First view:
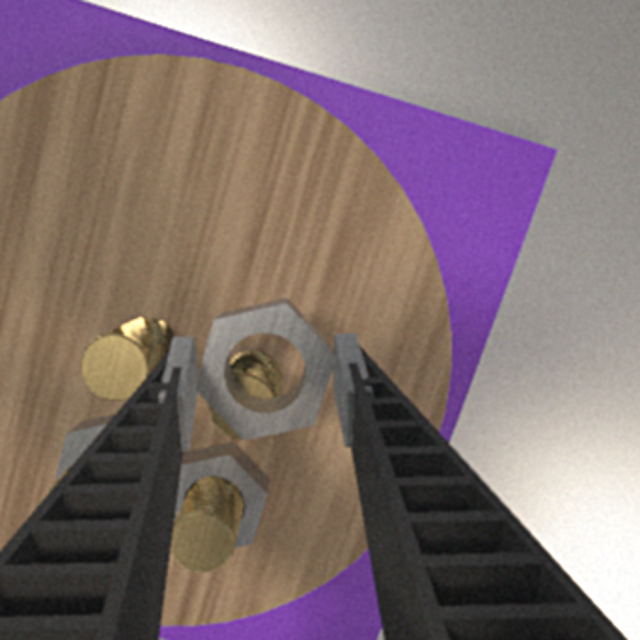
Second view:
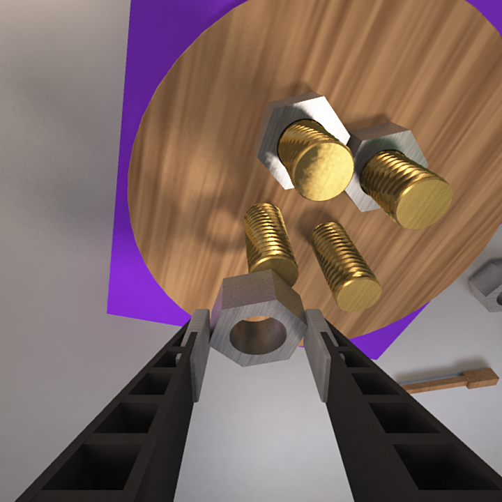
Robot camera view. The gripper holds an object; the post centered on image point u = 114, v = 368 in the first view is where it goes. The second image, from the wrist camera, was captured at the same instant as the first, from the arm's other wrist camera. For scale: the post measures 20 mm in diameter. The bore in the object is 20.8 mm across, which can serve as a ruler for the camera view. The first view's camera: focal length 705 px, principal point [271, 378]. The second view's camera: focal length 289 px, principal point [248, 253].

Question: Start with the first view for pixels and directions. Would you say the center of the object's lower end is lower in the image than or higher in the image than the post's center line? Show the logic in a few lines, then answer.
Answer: Leading end at [267, 361], post at [114, 368]
Gap along the axis ≈ 0.5 mm
Pushed straight on, it lands at [267, 361]
Its miss has a component of 7.9 px up in the image
Scale that way ≈ 3.54 px/mm
Offset = 7.9 / 3.54 = 2.2 mm
Final answer: Higher
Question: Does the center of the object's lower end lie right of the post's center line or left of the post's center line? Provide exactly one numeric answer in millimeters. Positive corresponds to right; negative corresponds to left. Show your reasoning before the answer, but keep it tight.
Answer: Leading end at [267, 361], post at [114, 368]
Gap along the axis ≈ 0.5 mm
Pushed straight on, it lands at [267, 361]
Its miss has a component of 153.4 px right
Scale that way ≈ 3.57 px/mm
Offset = 153.4 / 3.57 = 43.0 mm
Final answer: 43.0
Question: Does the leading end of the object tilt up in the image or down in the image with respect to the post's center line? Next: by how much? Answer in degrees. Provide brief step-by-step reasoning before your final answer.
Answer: Leading end at [267, 361]
10 mm back along its center line: [265, 368]
If it were straight, that would be at [265, 367]
The difference has a component of 0.7 px down in the image
At about 3.75 px/mm, that's 0.7 / 3.75 = 0.2 mm
Its tail end leans asin(0.2 / 10) = 1° that way, so its leading end points up in the image
Final answer: 1° up
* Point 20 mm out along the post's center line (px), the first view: [93, 381]
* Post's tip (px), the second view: [358, 296]
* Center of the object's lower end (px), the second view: [255, 303]
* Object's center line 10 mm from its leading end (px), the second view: [256, 321]
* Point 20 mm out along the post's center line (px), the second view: [379, 335]
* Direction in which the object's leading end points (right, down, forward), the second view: [-0.04, -0.55, 0.83]
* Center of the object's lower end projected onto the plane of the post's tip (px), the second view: [255, 302]
